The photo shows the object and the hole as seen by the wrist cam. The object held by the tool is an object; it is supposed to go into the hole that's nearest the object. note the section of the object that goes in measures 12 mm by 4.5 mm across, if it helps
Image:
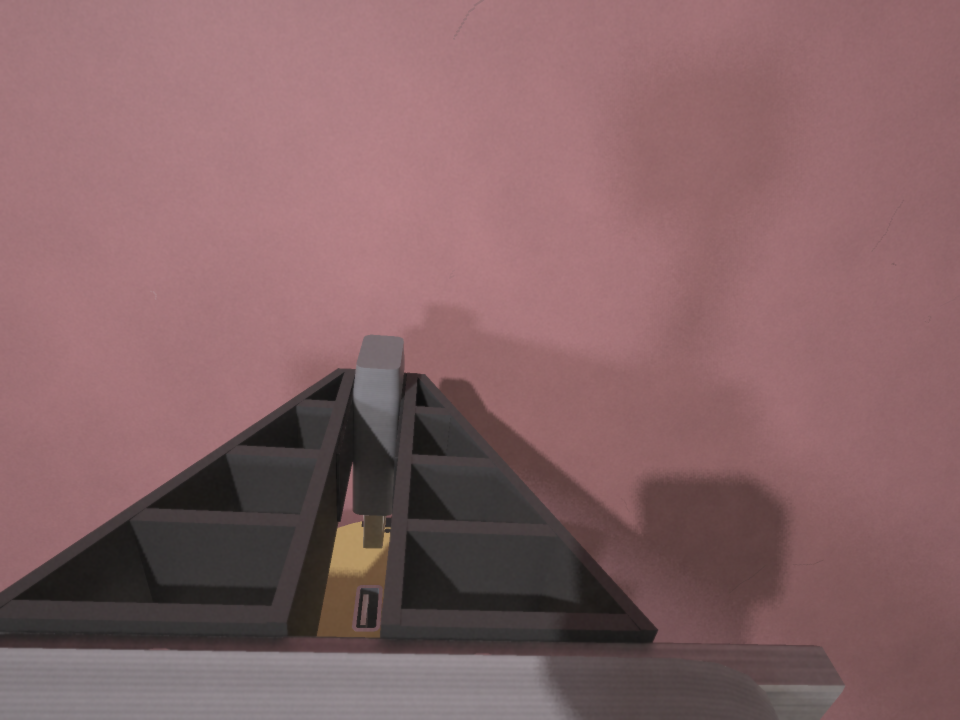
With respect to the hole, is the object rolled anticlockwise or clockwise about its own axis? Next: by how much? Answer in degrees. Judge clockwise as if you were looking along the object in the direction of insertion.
1.7° clockwise
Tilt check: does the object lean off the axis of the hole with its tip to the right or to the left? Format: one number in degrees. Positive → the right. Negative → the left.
0.1
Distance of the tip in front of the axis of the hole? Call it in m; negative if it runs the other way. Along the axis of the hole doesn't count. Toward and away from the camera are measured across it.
0.0002
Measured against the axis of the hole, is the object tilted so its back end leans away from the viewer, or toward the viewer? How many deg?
0.1° away
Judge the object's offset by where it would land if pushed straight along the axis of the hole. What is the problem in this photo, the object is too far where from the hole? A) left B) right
B
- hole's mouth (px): (368, 607)
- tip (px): (375, 530)
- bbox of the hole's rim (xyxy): [355, 587, 379, 628]
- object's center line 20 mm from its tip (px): (377, 464)
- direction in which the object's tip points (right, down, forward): [-0.11, 0.89, 0.45]
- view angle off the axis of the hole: 39.5°
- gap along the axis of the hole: 0.0269 m
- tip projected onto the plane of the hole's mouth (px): (372, 607)
